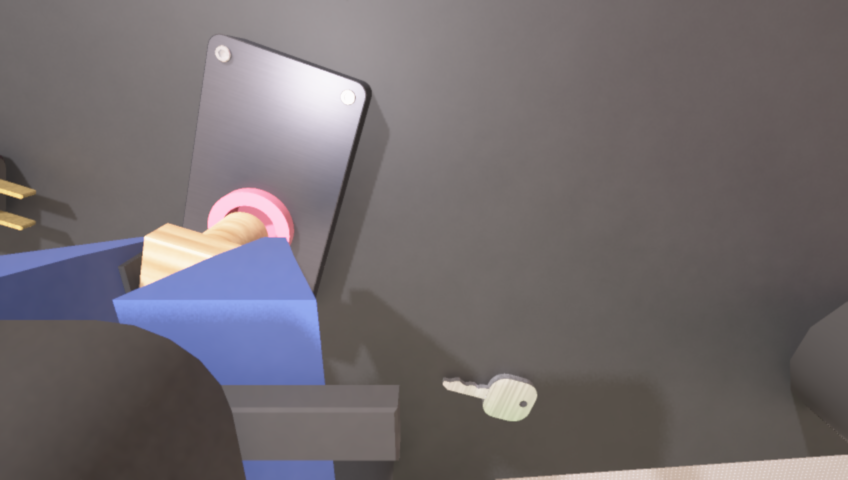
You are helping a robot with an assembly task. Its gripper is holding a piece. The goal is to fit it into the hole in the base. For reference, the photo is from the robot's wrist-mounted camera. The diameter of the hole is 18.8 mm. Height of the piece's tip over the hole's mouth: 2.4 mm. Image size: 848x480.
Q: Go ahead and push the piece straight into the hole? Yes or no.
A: Yes. It's lined up and straight, so guide it straight in.
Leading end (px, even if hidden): (246, 233)
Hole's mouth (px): (248, 231)
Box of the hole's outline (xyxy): [221, 205, 275, 255]
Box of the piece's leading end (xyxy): [227, 216, 264, 250]
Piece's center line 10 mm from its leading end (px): (234, 244)
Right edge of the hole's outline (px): (275, 231)
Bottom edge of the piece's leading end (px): (248, 250)
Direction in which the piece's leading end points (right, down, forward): [0.00, -0.36, 0.93]
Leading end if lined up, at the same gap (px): (246, 233)
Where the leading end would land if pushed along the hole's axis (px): (248, 231)
